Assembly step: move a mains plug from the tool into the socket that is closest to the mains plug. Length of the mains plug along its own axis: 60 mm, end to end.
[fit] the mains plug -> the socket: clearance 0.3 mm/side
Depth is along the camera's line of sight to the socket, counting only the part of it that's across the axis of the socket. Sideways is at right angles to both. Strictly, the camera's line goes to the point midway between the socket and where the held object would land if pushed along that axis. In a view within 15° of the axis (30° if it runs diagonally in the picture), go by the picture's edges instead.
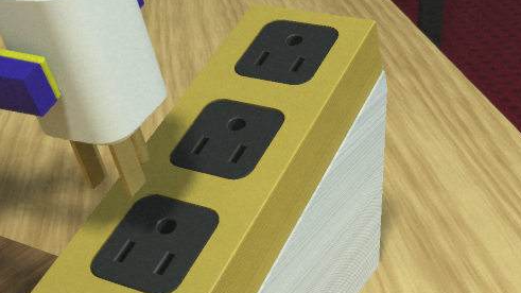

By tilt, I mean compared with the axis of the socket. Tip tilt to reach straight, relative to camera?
8.6° away from the camera.
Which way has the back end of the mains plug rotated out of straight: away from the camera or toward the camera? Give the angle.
Away from the camera, 8.6°
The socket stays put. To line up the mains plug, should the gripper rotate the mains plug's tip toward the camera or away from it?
Rotate the tip 8.6° away from the camera.
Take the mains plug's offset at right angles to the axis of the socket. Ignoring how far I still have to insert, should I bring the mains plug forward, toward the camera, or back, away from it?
I should bring it forward.
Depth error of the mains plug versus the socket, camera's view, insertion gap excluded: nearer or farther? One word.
farther
